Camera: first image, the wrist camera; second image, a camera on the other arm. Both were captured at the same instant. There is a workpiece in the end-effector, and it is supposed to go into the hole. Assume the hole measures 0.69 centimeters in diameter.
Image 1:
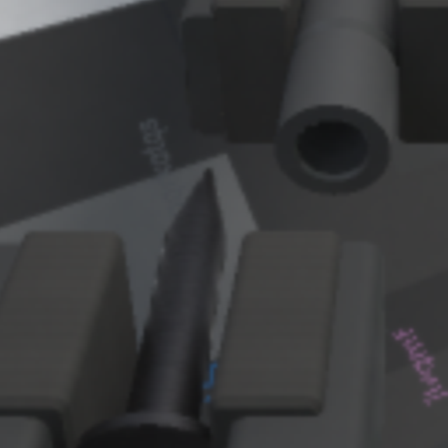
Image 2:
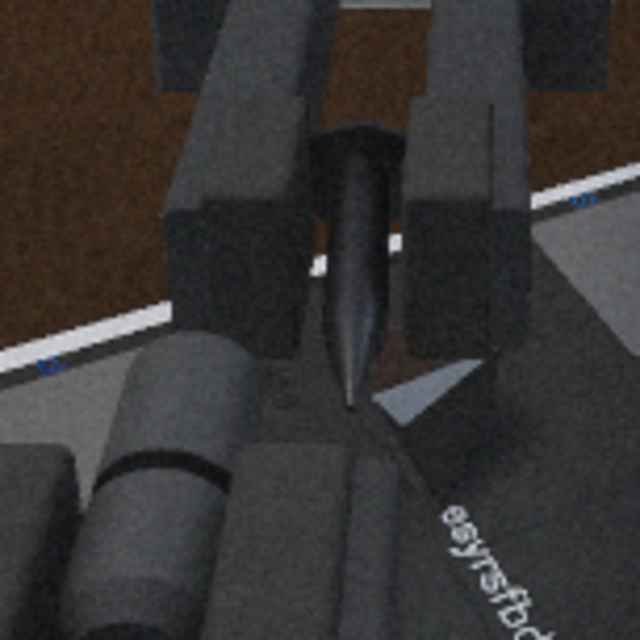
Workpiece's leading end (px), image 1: (208, 171)
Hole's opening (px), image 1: (332, 150)
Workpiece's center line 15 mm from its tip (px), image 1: (185, 298)
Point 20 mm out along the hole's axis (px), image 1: (310, 325)
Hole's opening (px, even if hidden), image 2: (197, 387)
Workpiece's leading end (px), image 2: (351, 409)
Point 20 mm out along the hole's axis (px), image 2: (235, 227)
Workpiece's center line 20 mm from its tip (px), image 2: (357, 247)
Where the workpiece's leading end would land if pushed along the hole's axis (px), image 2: (351, 410)
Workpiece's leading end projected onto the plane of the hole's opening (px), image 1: (209, 170)

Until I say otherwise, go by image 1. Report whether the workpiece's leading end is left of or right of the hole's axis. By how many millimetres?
12 mm left

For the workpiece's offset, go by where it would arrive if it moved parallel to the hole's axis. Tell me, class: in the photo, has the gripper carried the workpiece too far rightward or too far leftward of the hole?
It has carried it too far leftward.

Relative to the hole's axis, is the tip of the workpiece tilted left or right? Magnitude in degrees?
3° left

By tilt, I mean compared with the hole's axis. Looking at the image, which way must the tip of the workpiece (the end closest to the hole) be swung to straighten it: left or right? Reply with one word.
right

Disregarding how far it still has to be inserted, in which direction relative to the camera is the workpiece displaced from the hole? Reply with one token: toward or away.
away

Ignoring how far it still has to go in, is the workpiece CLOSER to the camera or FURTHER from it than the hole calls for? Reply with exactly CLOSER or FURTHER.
FURTHER
